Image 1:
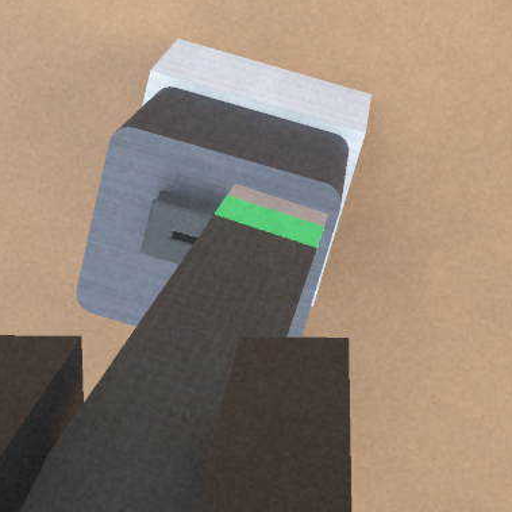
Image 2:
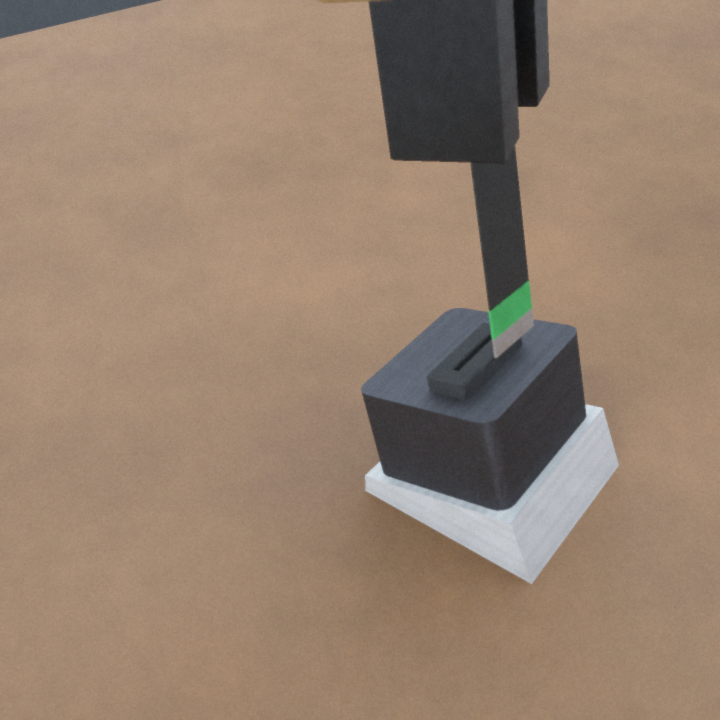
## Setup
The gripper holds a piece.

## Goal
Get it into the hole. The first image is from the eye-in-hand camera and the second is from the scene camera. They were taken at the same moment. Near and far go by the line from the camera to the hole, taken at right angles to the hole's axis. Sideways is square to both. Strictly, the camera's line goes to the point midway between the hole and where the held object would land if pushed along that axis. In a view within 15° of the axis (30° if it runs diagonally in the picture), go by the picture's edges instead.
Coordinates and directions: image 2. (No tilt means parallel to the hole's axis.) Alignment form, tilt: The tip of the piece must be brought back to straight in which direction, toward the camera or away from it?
The tip must be brought back 3° away from the camera.
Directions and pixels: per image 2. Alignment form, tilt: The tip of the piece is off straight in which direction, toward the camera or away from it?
The tip is off straight by 3° toward the camera.
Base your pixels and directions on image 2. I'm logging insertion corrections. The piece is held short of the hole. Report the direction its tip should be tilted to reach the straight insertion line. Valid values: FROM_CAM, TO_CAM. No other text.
FROM_CAM
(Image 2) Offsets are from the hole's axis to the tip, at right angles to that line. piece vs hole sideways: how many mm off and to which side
8.6 mm, right
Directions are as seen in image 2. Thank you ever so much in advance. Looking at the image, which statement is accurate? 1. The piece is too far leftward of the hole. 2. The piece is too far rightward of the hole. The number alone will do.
2
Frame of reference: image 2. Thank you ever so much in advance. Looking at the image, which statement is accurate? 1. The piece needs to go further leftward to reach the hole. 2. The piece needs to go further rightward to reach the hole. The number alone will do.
1
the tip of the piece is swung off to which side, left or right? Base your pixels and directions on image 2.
left
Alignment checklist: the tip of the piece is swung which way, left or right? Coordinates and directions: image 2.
left
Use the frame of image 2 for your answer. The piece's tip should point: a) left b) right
b
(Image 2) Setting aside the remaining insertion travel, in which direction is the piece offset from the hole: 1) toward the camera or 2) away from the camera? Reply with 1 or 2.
1
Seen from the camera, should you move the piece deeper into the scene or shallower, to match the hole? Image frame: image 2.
Deeper
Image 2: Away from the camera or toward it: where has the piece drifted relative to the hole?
Toward it
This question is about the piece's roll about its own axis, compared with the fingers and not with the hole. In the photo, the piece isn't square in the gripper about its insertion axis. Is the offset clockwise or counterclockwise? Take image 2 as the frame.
Clockwise
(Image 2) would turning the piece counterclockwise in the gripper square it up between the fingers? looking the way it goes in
yes
